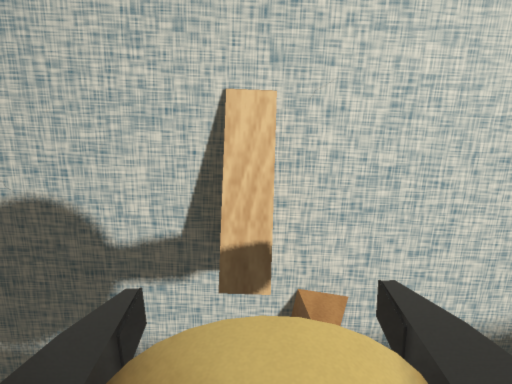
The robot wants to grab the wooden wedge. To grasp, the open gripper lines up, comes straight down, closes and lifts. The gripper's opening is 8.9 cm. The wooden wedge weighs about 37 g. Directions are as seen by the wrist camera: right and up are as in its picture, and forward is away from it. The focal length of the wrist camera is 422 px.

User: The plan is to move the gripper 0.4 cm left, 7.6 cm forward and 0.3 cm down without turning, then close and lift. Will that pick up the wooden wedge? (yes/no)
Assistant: yes

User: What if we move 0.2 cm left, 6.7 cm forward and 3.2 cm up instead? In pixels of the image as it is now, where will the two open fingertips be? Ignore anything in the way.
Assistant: (173, 213) and (337, 207)

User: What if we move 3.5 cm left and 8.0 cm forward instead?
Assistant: (120, 268) and (276, 263)

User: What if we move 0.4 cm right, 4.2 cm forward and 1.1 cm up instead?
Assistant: (175, 260) and (359, 254)

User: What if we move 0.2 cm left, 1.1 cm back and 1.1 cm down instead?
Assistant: (129, 345) and (378, 337)
